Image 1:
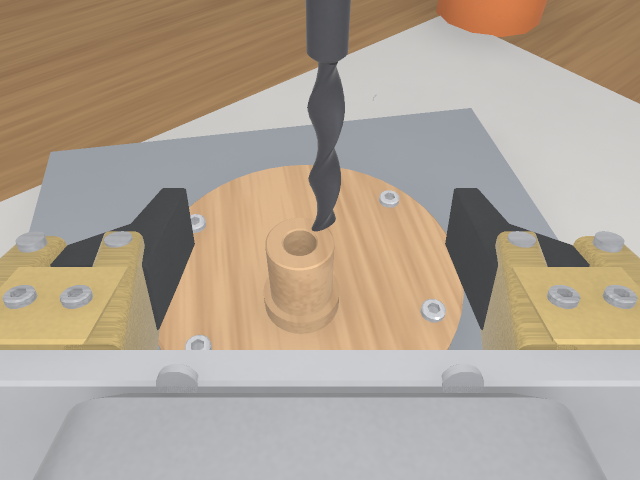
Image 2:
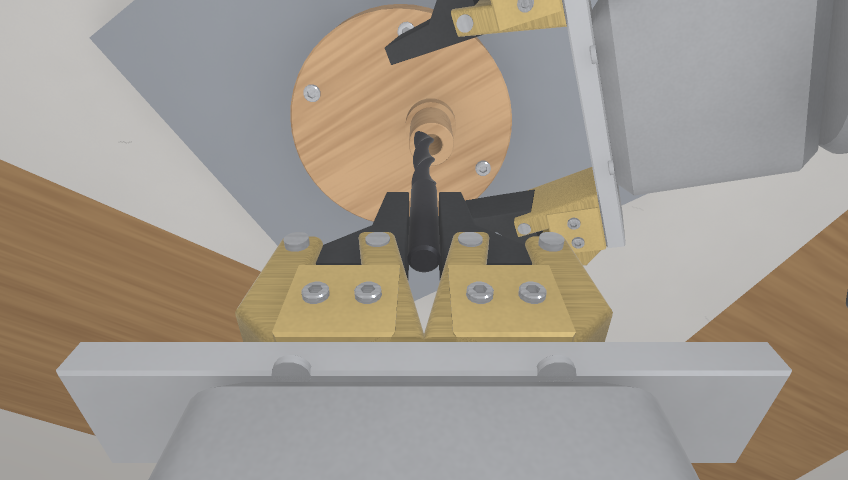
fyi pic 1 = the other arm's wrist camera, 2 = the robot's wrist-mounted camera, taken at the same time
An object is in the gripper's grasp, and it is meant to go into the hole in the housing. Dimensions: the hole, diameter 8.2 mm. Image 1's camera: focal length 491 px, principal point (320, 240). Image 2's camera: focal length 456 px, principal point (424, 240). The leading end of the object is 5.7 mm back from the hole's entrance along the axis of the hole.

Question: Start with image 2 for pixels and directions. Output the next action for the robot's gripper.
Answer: Move the object 3 mm right and 5 mm away from the camera. Then guide it straight in.
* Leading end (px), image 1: (323, 223)
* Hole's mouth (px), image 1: (299, 241)
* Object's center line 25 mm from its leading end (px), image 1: (325, 137)
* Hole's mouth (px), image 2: (431, 145)
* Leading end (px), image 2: (423, 137)
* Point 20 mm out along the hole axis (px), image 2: (432, 166)
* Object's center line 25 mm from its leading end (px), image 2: (423, 164)
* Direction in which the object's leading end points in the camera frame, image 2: [0.00, -0.53, 0.85]
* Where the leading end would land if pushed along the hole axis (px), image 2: (423, 132)
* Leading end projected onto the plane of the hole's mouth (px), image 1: (323, 239)
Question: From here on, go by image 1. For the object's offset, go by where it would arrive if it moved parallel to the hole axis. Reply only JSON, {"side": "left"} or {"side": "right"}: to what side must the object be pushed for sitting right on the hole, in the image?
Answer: {"side": "left"}
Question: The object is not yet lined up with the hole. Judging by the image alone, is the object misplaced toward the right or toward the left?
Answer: Toward the right
